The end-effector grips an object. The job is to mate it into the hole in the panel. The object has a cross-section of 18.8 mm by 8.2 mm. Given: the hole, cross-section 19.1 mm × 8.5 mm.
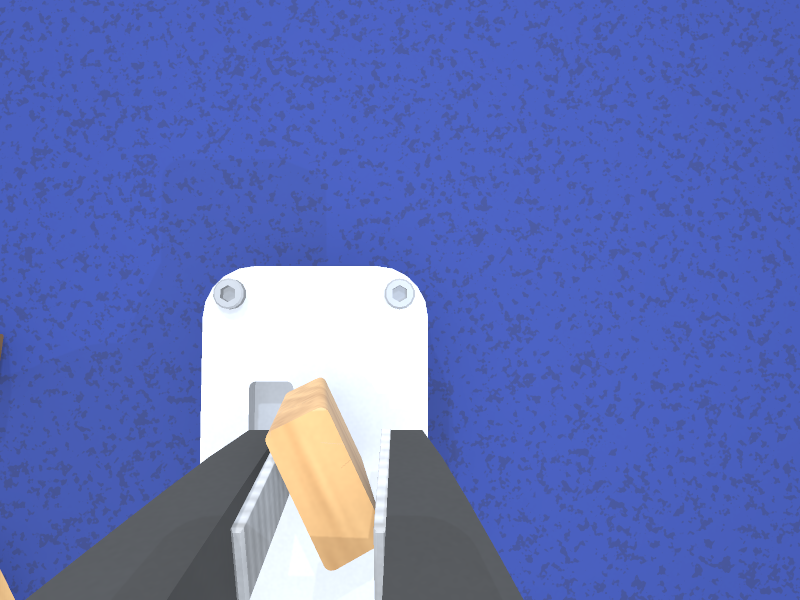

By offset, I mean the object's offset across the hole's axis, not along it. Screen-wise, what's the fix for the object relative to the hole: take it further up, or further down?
Take it further down on the screen.
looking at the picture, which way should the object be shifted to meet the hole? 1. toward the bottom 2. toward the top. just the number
1
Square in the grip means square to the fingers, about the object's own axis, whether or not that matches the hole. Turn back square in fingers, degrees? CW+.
+25°
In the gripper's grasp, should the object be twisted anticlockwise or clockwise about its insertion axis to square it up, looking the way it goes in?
Clockwise
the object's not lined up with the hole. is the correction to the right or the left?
to the left
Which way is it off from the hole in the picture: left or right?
Right
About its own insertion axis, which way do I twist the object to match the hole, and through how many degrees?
Clockwise, through 25 degrees.
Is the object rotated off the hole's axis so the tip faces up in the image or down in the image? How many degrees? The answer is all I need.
0 degrees
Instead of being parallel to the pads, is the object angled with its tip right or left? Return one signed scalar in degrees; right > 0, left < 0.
-10
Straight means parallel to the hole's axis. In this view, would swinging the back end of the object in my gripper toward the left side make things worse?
No
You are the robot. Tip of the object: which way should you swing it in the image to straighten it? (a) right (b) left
a
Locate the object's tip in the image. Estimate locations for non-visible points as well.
(323, 429)
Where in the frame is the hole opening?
(270, 431)
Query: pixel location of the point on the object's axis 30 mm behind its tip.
(326, 485)
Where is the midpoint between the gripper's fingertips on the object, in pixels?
(337, 455)
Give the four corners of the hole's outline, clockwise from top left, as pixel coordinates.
(249, 381), (293, 381), (292, 481), (247, 481)
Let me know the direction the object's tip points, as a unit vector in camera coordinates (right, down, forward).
[-0.17, 0.05, 0.98]
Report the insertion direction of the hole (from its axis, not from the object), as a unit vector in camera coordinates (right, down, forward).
[0.00, 0.04, 1.00]
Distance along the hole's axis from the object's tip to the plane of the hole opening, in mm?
1.4 mm
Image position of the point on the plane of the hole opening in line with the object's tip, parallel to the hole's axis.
(325, 428)
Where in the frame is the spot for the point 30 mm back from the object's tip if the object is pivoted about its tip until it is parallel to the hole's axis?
(283, 487)
